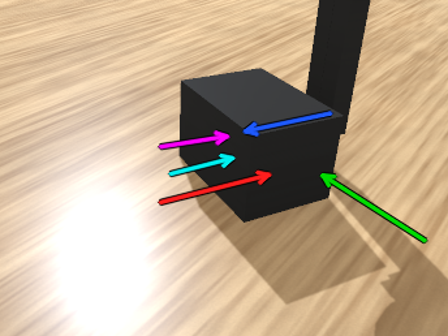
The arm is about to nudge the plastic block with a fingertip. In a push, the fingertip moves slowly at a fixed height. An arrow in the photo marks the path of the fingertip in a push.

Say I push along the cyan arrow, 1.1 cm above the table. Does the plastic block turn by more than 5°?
No
